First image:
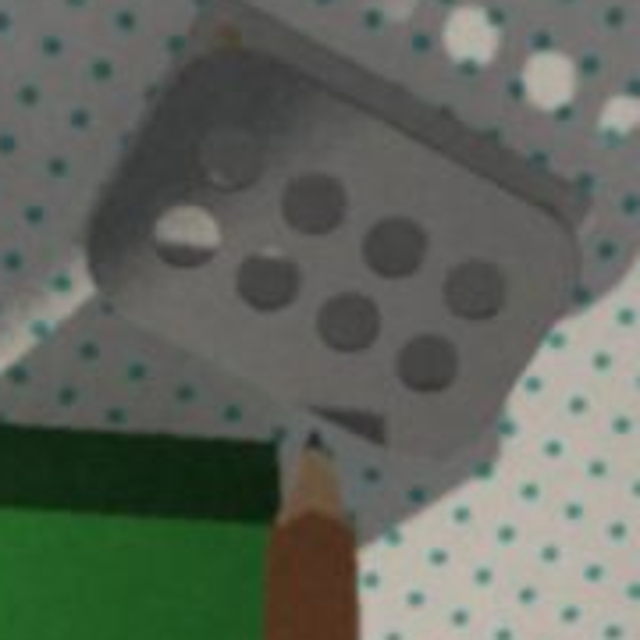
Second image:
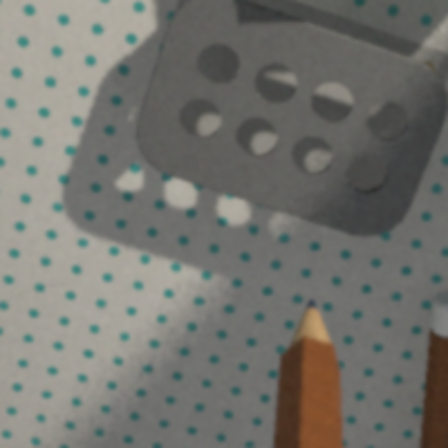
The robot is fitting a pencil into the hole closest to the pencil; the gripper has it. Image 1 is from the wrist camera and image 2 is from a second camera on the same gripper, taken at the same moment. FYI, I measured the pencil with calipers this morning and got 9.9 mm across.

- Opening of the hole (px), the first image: (314, 203)
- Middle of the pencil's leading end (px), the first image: (314, 433)
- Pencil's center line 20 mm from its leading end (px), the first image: (313, 534)
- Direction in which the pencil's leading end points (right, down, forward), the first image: [-0.02, -0.35, 0.94]
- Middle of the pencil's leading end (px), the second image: (311, 301)
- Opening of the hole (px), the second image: (312, 155)
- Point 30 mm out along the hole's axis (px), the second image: (311, 199)
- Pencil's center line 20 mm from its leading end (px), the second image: (310, 355)
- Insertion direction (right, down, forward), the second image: [-0.02, -0.27, 0.96]
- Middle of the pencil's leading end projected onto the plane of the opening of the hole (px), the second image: (312, 156)
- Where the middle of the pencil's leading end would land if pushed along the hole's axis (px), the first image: (314, 203)
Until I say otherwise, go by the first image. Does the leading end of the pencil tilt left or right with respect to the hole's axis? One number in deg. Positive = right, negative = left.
0
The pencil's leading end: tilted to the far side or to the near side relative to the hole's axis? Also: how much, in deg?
Near side, 3°
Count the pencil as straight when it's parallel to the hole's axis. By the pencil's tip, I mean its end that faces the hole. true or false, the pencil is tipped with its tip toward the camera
true
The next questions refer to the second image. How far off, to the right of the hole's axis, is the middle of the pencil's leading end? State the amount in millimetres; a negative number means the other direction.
0
